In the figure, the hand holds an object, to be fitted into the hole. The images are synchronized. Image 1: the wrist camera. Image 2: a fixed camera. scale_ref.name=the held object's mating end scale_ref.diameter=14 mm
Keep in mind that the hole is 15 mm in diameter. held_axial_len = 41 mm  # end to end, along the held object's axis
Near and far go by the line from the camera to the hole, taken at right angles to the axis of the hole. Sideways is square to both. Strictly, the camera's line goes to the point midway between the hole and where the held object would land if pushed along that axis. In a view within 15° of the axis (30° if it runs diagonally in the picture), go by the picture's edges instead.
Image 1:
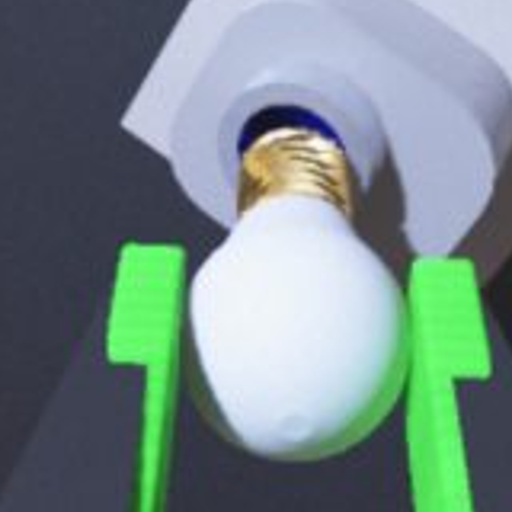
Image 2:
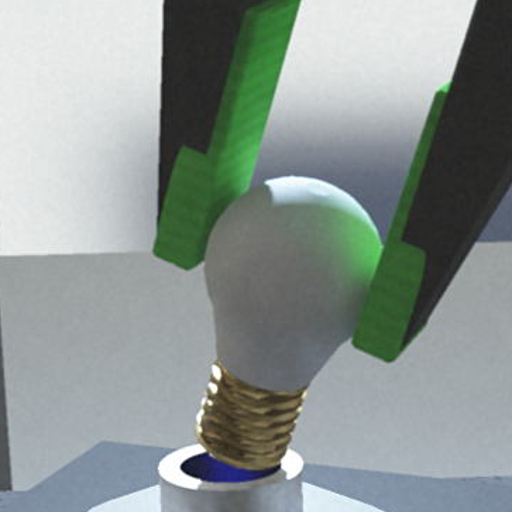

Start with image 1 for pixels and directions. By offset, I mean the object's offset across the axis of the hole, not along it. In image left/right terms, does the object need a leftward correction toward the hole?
Yes

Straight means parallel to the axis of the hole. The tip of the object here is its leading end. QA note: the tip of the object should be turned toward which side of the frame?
Right

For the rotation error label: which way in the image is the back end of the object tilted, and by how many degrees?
Right, 21°
